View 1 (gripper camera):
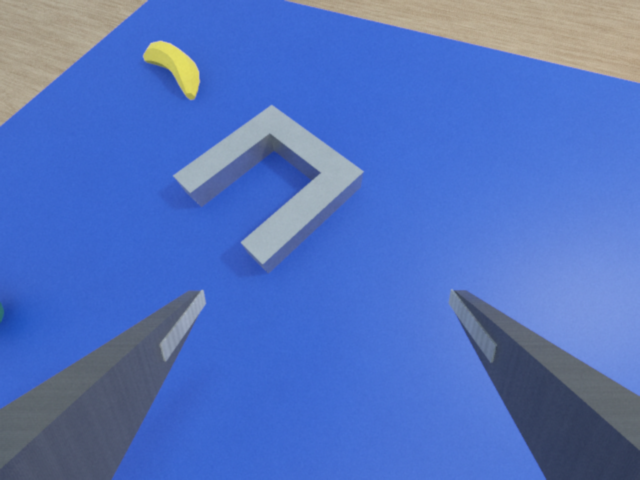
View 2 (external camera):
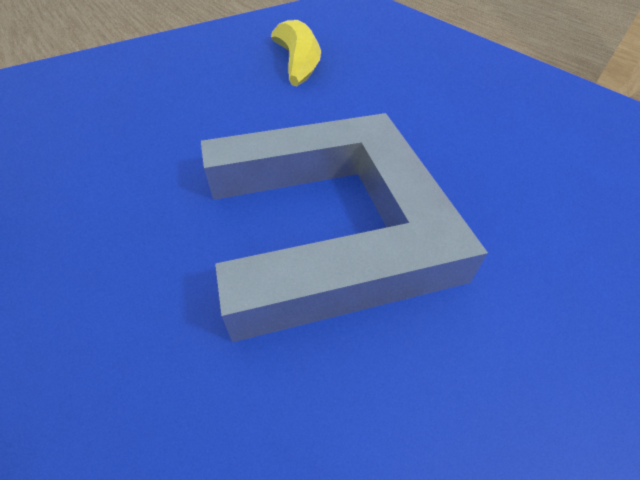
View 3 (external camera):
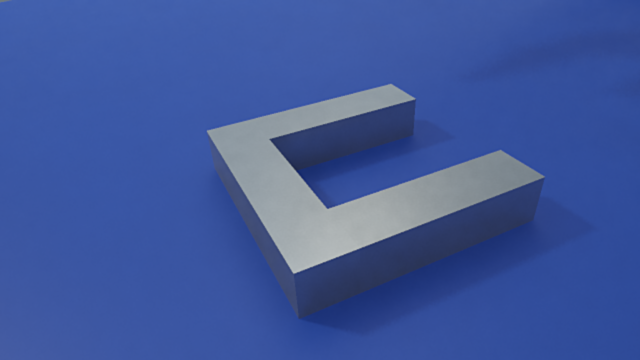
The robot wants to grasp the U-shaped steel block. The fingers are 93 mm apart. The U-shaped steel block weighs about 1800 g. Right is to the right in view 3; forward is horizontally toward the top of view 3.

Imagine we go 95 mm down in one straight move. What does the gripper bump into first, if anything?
Nothing
